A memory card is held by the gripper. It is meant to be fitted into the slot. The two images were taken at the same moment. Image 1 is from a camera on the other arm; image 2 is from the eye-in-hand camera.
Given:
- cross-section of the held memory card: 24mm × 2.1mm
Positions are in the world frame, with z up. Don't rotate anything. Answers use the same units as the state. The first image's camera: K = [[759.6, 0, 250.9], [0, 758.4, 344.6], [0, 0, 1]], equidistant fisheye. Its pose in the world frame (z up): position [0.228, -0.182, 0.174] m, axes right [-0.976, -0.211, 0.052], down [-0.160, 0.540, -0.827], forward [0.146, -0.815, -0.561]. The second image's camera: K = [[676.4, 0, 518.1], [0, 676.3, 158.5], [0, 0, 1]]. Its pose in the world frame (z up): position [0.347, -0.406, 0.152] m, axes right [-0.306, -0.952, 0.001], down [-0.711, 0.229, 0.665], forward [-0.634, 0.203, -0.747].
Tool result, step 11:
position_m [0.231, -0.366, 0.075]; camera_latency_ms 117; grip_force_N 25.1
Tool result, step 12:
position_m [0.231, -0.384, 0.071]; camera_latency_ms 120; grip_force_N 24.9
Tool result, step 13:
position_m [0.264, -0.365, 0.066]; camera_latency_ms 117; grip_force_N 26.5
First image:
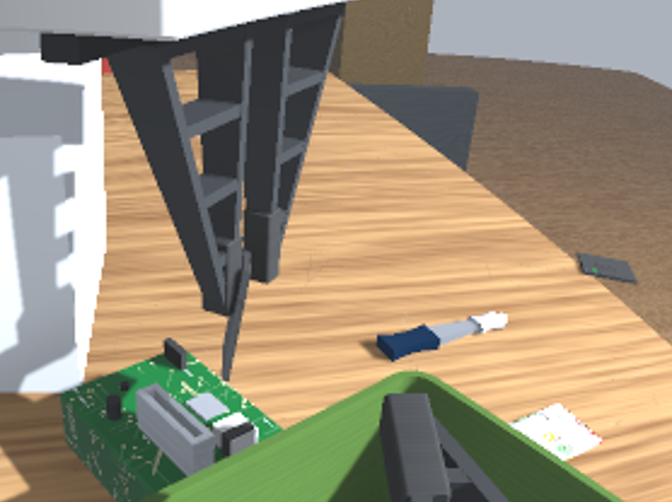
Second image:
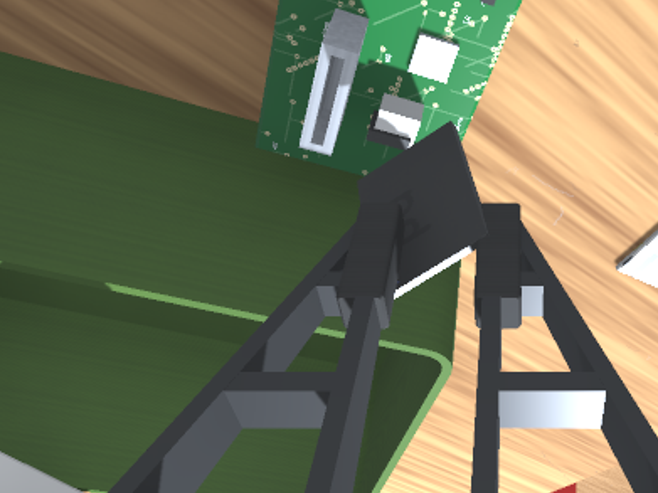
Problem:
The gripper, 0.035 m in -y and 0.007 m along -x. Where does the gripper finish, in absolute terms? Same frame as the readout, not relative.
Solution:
[0.257, -0.400, 0.066]
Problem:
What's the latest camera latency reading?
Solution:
117 ms
